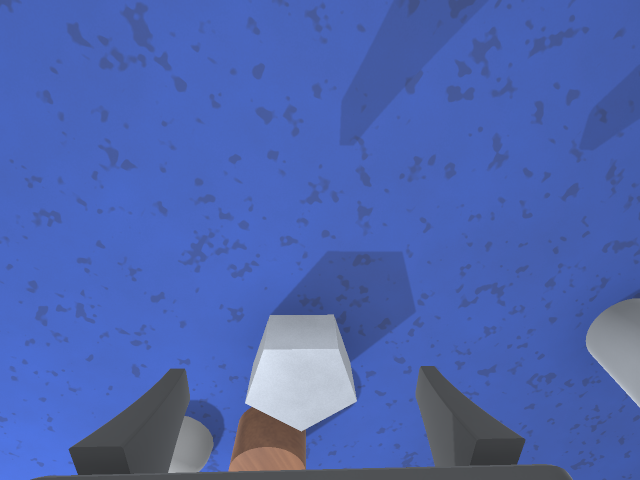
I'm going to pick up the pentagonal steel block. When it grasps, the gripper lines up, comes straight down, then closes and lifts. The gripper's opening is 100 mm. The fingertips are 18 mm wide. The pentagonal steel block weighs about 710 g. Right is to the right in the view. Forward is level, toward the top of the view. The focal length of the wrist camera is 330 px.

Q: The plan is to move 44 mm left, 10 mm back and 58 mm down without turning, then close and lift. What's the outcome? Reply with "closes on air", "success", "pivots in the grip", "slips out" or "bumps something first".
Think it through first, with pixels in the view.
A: Open fingertips: (148, 324) and (315, 323)
Their height above the table: 8 mm
Way in: a finger hits the pentagonal steel block at (324, 360).
Answer: bumps something first

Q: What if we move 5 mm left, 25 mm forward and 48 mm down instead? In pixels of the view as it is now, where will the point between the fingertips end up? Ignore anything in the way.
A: (295, 278)

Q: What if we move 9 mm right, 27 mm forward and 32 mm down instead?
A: (321, 290)
